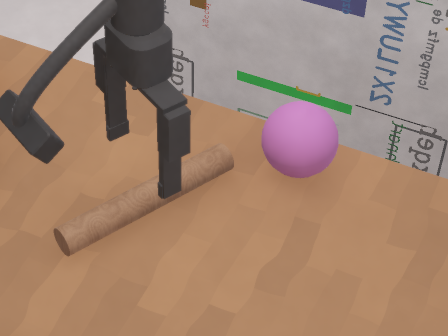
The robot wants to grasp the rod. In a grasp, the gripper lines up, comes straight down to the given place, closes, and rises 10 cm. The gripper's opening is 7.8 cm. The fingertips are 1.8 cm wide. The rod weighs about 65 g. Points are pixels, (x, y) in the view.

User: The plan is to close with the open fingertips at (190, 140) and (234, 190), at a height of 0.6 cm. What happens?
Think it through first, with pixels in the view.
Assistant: Way in: clear.
The fingers overlap it by 2.2 cm from their tips.
Width at the pads: 2.9 cm
Once gripped, the pads press on it about 5° from head-on.
Weight: about 65 g
Center of mass: (146, 197), 7.8 cm horizontally from the middle of where it's gripped
The pads can hold that.
Answer: It's held firmly, and lifts cleanly.
